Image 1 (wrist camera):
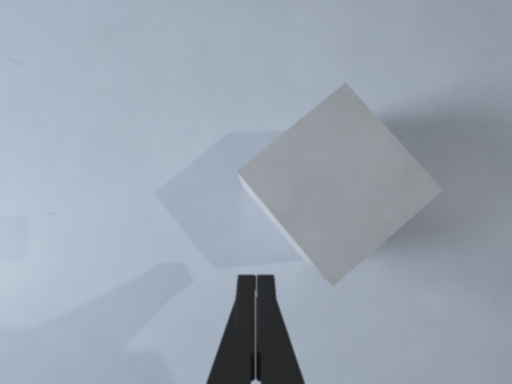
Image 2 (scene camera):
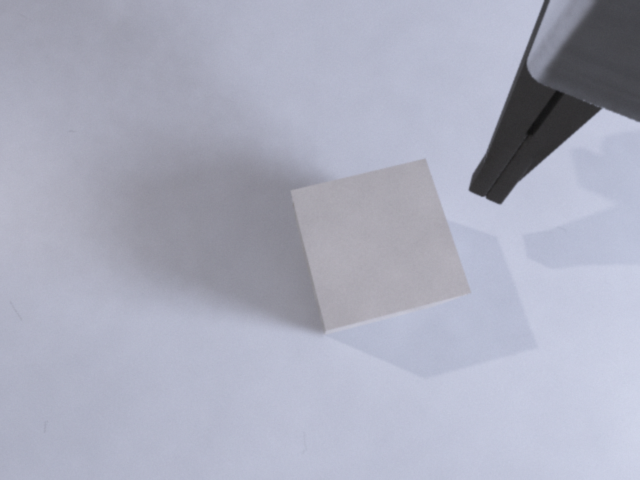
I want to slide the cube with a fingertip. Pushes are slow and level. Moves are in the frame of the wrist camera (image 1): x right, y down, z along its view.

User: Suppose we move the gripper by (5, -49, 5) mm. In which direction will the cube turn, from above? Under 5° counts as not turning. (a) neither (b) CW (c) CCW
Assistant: b

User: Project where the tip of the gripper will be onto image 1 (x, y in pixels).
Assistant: (269, 158)

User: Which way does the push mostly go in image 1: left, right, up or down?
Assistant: up

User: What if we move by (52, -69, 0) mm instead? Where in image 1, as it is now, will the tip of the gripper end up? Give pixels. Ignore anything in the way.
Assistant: (395, 103)

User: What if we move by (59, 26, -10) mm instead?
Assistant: (430, 375)

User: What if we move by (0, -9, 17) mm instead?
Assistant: (256, 252)
